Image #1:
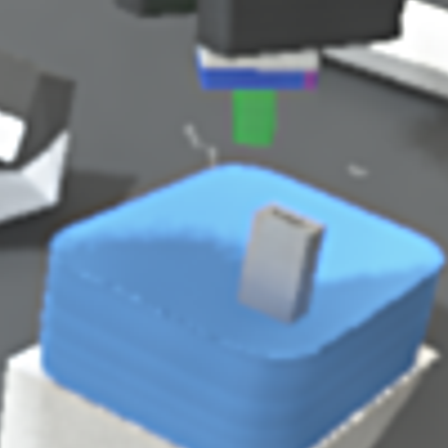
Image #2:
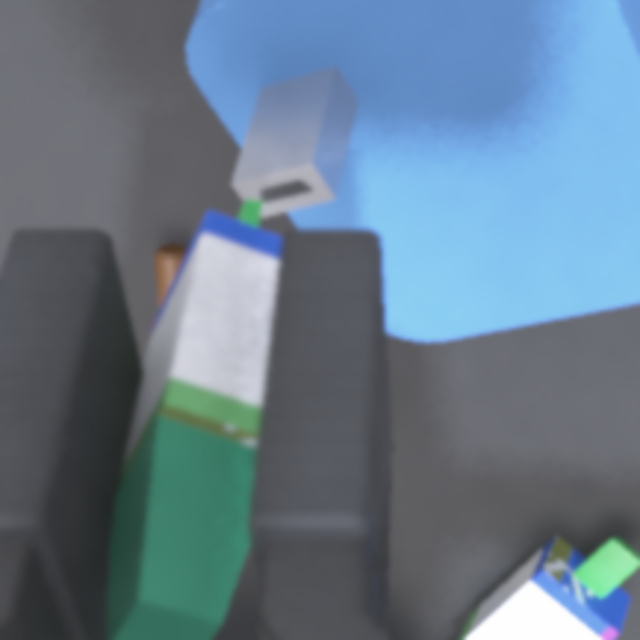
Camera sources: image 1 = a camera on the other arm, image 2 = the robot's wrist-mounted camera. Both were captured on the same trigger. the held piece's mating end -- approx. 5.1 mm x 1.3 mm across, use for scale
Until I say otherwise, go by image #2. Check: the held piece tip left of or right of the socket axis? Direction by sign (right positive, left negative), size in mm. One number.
-2.5

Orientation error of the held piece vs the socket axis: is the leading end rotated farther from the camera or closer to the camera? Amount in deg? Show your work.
If it were straight, the held piece would be seen about 48° from end-on
It's seen about 41° from end-on
Its tail end leans 48 - 41 = 7° closer to the camera, so its leading end points farther from the camera
Answer: Farther, 7°

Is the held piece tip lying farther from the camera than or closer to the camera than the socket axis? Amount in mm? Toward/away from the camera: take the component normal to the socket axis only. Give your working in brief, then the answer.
Image #2: leading end at (245, 218), socket at (283, 191)
Image #1: leading end at (253, 142), socket at (290, 218)
Let g be the gap along the axis, d the offset away from image #2's camera, and s the offset to the right in image #2
s ≈ -2.5 mm
In image #2 it looks 3.0 mm out along the axis: 0.72 g + 0.69 d + 0.01 s = 3.0
In image #1 it looks -6.1 mm across the axis (right is positive): 0.93 d - 0.37 s = -6.1
Solving: g = 11.4 mm, d = -7.6 mm
Answer: Closer, 7.6 mm

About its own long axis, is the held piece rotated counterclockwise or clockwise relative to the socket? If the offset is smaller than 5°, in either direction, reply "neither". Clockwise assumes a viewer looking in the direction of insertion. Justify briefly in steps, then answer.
Across its leading end, its midline runs from (237, 215) to (252, 221)
Matched to the socket, that would run from (241, 212) to (249, 224)
So it's rolled about 40° counterclockwise
Answer: Counterclockwise

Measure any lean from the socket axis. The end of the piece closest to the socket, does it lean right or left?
It leans left.

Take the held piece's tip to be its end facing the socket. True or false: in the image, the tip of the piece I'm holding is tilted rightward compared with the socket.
False
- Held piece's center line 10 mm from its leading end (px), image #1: (257, 63)
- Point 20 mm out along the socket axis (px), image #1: (319, 73)
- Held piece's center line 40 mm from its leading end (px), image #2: (164, 635)
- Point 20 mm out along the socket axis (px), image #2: (237, 362)
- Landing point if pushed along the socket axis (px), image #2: (272, 125)
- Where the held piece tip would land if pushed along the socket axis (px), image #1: (238, 225)
